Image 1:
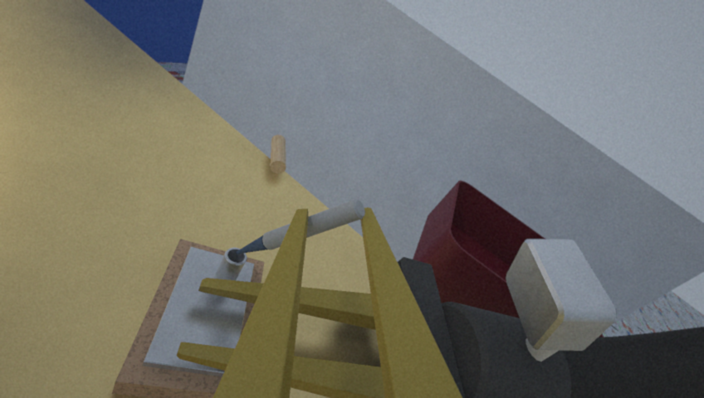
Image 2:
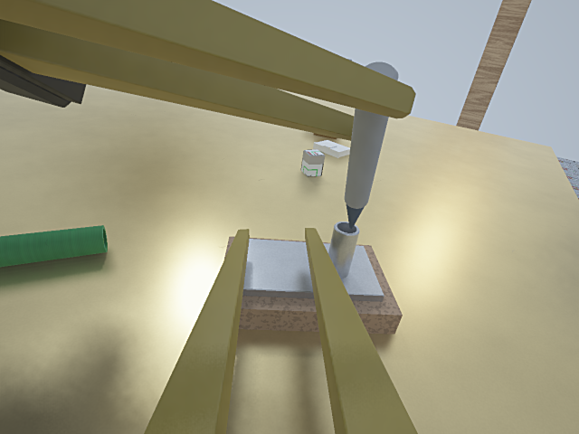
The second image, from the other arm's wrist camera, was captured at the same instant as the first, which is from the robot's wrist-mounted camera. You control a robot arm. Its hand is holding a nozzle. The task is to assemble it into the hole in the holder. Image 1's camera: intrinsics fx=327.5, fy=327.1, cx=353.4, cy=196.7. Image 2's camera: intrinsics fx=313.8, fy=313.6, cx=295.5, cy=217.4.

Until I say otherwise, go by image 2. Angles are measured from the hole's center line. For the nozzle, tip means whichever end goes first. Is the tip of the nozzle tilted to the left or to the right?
The tip is tilted to the right.
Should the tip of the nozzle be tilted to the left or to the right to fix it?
The tip should be tilted to the left.
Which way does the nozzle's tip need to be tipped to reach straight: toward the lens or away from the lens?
Toward the lens, by 31°.
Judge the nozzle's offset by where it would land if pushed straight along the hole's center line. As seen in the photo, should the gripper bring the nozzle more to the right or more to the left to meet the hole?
It should bring it more to the left.
